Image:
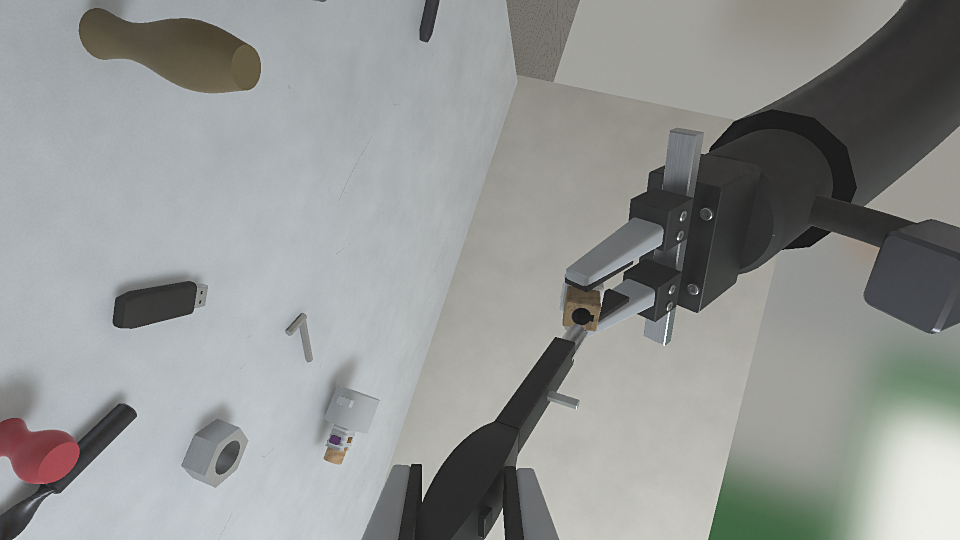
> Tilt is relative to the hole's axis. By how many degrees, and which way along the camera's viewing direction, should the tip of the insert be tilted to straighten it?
4° away from the camera

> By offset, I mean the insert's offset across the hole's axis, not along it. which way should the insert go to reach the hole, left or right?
right

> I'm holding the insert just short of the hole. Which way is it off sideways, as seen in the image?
Left.

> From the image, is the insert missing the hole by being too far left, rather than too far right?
Yes

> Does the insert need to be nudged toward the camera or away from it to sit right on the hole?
Away from it

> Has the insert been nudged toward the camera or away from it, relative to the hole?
Toward it

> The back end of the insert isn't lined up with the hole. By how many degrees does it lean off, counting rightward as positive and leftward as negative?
-17°
